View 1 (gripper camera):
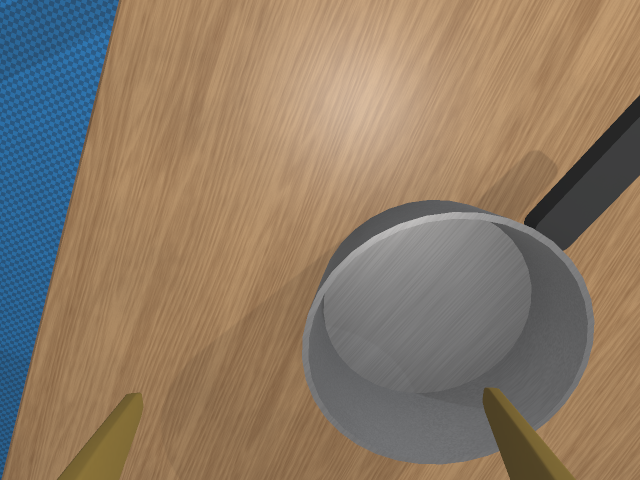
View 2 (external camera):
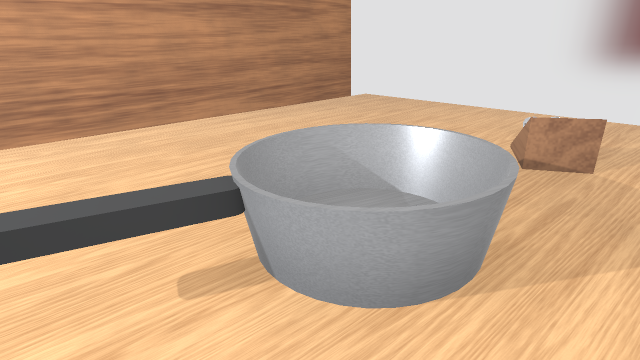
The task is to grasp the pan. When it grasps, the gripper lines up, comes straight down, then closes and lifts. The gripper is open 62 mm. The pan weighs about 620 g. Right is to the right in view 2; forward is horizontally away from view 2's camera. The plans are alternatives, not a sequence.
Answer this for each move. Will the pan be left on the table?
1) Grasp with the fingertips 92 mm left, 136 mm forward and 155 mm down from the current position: Yes.
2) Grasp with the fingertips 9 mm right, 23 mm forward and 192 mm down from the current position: Yes.
